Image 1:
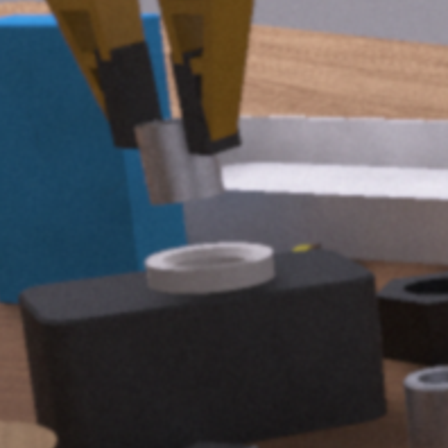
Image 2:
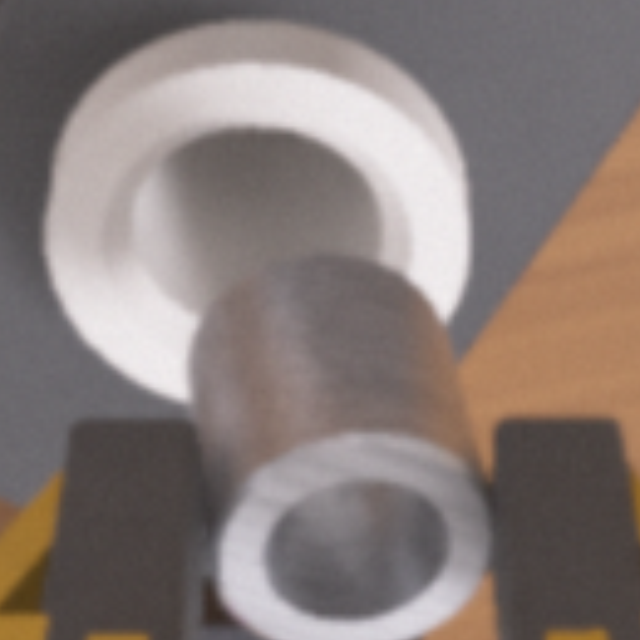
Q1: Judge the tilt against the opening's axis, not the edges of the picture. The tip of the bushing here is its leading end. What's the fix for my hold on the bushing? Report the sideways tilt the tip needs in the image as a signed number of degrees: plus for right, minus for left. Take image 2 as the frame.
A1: 7°
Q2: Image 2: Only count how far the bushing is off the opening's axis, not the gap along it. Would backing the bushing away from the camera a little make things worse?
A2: No
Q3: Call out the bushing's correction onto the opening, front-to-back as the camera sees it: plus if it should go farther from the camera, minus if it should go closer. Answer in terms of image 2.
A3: +1 mm
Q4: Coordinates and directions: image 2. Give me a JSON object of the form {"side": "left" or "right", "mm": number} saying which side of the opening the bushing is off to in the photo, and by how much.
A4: {"side": "right", "mm": 4}
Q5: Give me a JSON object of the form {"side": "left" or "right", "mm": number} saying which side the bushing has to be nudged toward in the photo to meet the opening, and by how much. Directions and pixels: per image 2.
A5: {"side": "left", "mm": 4}
